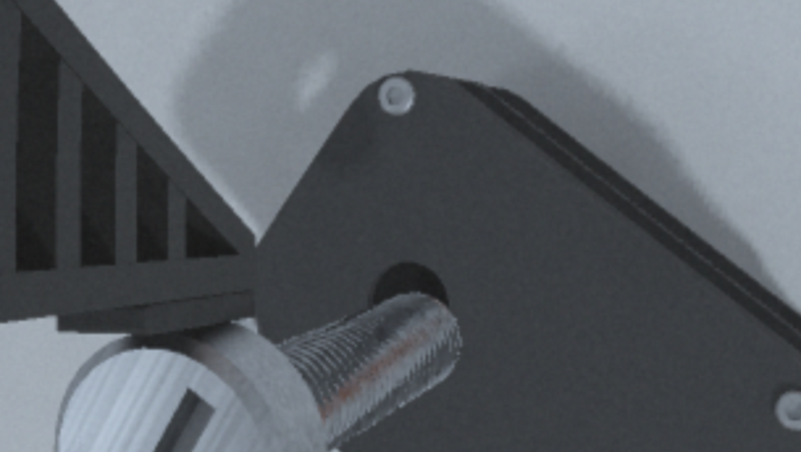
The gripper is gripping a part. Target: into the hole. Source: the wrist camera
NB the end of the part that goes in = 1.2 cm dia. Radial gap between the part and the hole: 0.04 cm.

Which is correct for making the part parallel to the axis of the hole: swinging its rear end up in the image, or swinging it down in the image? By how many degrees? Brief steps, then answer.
Tip at (417, 339)
50 mm back along its center line: (244, 429)
If it were straight, that would be at (240, 402)
The difference has a component of 27.3 px down in the image
At about 11.09 px/mm, that's 27.3 / 11.09 = 2.5 mm
Its rear end leans asin(2.5 / 50) = 3° that way, so its tip points up in the image
=> Up, 3°

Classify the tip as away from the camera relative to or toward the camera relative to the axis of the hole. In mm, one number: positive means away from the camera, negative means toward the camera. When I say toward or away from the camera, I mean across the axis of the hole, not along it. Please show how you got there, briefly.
Tip at (417, 339), hole at (407, 306)
Gap along the axis ≈ 30.9 mm
Pushed straight in, it lands at (489, 314)
Its miss has a component of 76.0 px toward the camera
Scale that way ≈ 6.52 px/mm
Offset = 76.0 / 6.52 = 11.7 mm
=> -11.7
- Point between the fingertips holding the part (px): (216, 447)
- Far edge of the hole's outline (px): (368, 318)
